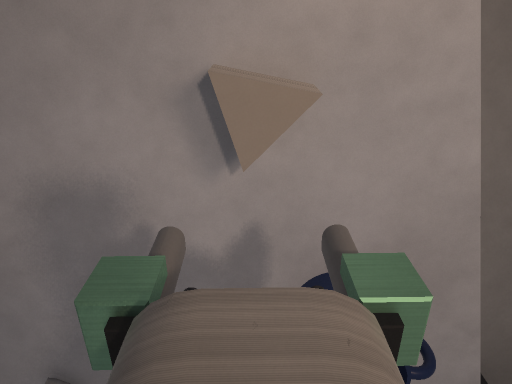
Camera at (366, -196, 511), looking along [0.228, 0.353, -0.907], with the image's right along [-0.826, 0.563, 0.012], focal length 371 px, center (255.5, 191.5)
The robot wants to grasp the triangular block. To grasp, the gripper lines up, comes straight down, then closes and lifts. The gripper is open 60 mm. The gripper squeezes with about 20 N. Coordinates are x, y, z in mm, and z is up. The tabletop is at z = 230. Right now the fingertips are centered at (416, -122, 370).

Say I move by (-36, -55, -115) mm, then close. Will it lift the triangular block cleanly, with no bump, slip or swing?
No.

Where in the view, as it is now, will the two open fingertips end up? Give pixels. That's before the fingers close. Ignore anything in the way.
(204, 60) and (296, 59)
